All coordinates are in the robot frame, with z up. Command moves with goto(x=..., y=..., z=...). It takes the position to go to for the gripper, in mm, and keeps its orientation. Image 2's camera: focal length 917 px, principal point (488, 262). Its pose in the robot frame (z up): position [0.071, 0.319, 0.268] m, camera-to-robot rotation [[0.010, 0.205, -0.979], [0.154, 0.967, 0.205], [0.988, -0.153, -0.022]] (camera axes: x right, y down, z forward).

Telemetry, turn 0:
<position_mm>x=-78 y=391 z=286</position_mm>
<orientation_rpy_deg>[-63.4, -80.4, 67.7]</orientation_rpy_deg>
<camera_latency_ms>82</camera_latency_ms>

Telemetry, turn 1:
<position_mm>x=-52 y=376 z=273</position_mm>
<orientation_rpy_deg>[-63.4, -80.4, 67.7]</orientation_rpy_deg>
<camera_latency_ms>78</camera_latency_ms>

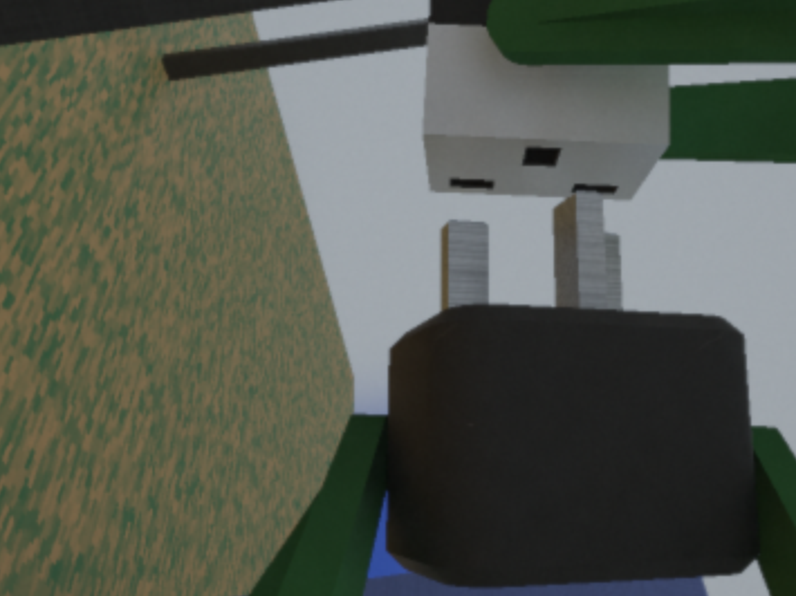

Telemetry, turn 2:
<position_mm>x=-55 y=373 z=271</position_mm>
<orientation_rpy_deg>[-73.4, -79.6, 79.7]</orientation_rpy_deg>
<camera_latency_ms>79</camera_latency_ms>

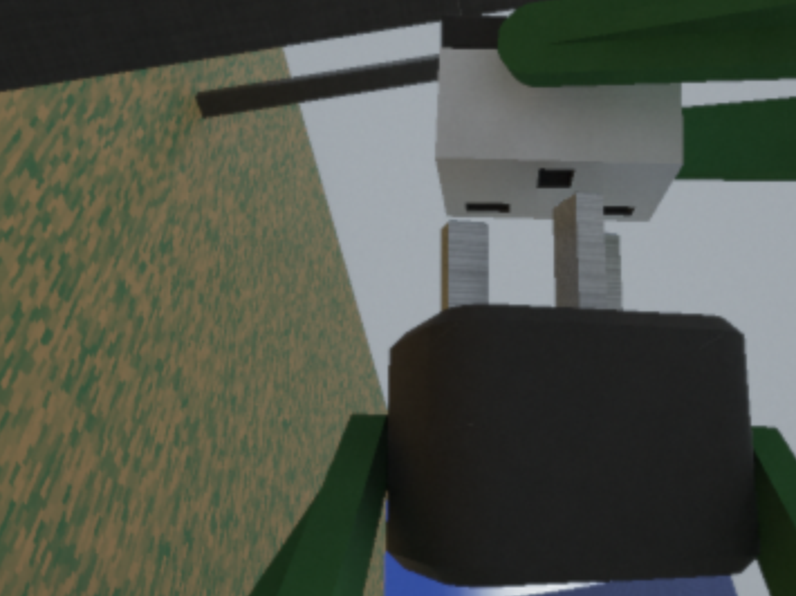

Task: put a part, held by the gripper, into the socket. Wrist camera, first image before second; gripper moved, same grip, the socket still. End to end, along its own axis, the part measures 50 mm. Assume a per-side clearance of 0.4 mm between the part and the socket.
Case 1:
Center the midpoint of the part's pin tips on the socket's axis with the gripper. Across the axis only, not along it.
goto(x=-72, y=381, z=271)
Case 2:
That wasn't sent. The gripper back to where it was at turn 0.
goto(x=-78, y=391, z=286)
